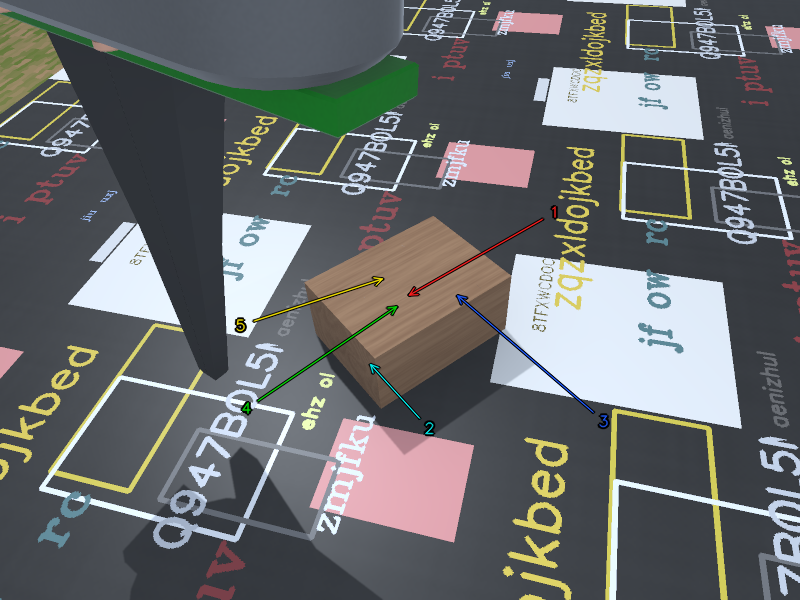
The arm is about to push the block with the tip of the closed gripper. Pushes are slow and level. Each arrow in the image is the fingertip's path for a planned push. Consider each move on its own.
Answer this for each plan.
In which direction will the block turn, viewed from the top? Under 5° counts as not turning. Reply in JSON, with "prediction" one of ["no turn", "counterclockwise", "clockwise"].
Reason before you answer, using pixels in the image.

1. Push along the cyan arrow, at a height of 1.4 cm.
Center of mass: [408, 306]
Path: [419, 418] to [370, 364]
Looking along the push, its line passes 2.6 cm left of the center of mass.
Pushing on the left turns it clockwise.
Answer: {"prediction": "clockwise"}

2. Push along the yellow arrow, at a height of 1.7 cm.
Center of mass: [408, 306]
Path: [253, 321] to [382, 279]
Looking along the push, its line passes 1.4 cm left of the center of mass.
Pushing on the left turns it clockwise.
Answer: {"prediction": "clockwise"}
